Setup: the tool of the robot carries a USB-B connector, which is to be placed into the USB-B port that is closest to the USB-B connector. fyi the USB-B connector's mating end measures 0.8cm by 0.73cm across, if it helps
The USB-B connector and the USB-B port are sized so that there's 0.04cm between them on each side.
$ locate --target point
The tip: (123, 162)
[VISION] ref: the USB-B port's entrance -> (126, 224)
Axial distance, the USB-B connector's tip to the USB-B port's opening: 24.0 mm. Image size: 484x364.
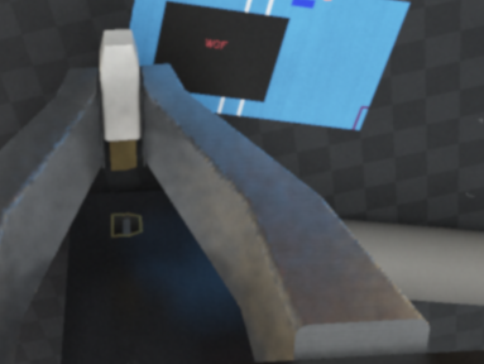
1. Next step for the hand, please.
It's lined up and straight, so guide it straight in.
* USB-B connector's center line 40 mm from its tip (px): (118, 38)
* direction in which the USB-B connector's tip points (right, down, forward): [0.03, 0.88, 0.47]
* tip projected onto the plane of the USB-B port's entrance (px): (126, 224)
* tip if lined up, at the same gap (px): (123, 162)
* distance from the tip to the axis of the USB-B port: 0.1 mm
